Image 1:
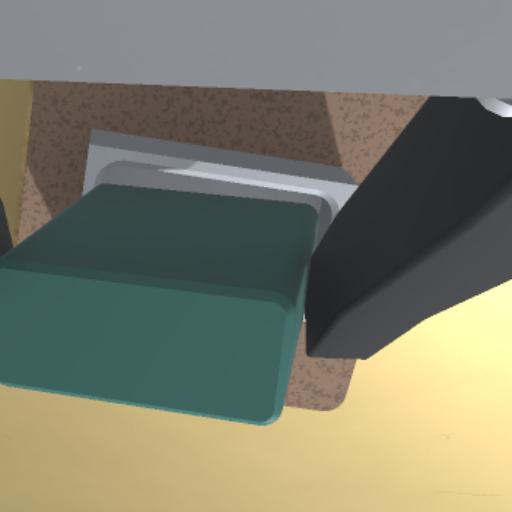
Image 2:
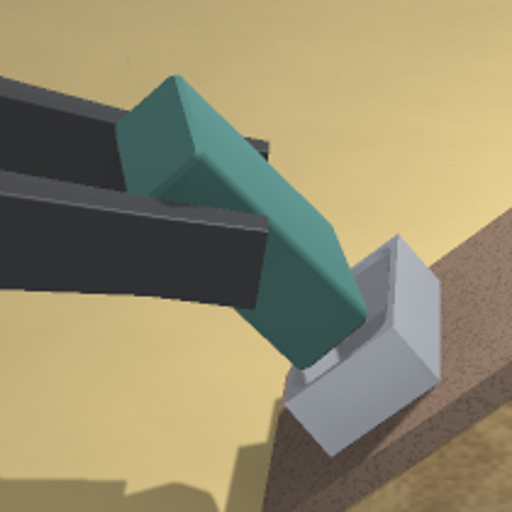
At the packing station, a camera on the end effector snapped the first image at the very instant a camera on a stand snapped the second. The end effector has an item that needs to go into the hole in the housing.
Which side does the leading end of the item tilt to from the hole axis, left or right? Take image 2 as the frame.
Right
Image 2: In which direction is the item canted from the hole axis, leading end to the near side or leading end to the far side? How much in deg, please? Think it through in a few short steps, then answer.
If it were straight, the item would be seen about 75° from end-on
It's seen about 61° from end-on
Its back end leans 75 - 61 = 14° to the near side, so its leading end points to the far side
=> Far side, 14°
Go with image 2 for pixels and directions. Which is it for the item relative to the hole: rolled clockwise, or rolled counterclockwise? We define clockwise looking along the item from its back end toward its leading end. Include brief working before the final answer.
Across its leading end, its midline runs from [288, 321] to [348, 272]
Matched to the hole, that would run from [287, 319] to [349, 274]
So it's rolled about 6° counterclockwise
=> Counterclockwise
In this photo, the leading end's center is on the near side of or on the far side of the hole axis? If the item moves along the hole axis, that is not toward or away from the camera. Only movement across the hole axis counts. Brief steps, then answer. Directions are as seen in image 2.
Image 2: leading end at [318, 297], hole at [344, 314]
Image 1: leading end at [199, 243], hole at [210, 237]
Let g be the gap along the axis, d the offset away from image 2's camera, and s the offset to the right in image 2
s ≈ -1.4 mm
In image 2 it looks 5.3 mm out along the axis: 0.96 g + 0.28 d = 5.3
In image 1 it looks -1.8 mm across the axis (right is positive): 0.99 d - 0.14 s = -1.8
Solving: g = 6.1 mm, d = -2.0 mm
=> Near side
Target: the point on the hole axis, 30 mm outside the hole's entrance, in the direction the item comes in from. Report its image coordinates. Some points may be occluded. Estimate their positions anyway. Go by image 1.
[229, 306]
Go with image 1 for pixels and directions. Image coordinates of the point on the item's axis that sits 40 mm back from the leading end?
[139, 332]
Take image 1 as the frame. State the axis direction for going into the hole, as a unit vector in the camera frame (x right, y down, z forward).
[0.02, -0.43, 0.90]
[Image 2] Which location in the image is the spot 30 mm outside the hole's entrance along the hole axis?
[236, 190]
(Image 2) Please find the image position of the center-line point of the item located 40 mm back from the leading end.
[169, 153]
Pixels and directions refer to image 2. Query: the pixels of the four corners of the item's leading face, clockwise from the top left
[273, 276], [330, 228], [368, 320], [305, 371]
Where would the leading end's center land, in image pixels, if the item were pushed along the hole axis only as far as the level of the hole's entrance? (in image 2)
[340, 322]
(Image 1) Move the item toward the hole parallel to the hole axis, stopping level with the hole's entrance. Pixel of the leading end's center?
[196, 231]
